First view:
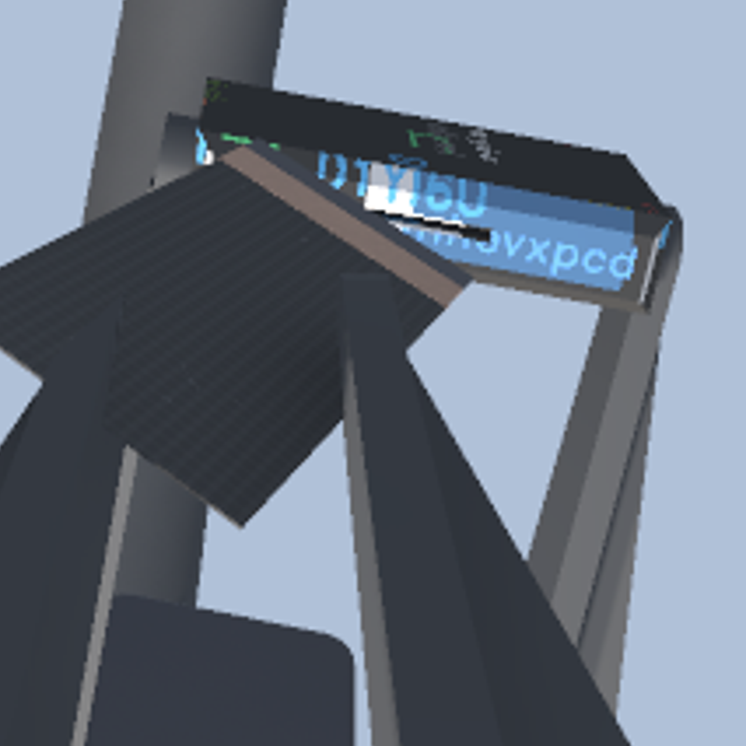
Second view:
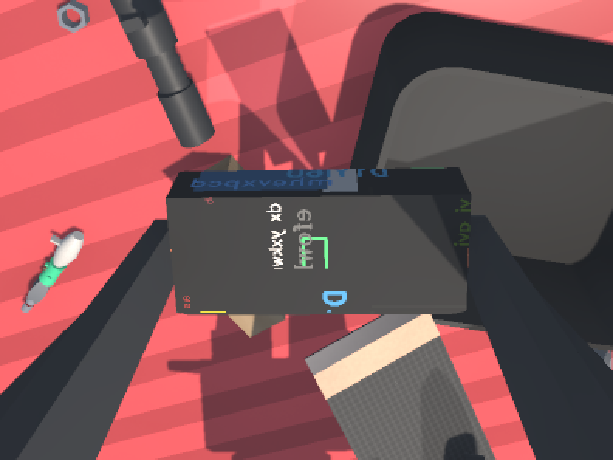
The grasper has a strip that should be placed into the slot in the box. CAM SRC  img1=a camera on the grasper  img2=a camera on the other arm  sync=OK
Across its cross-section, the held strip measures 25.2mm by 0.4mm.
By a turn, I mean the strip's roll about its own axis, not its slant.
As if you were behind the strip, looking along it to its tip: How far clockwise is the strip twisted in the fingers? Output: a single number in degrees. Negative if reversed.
29
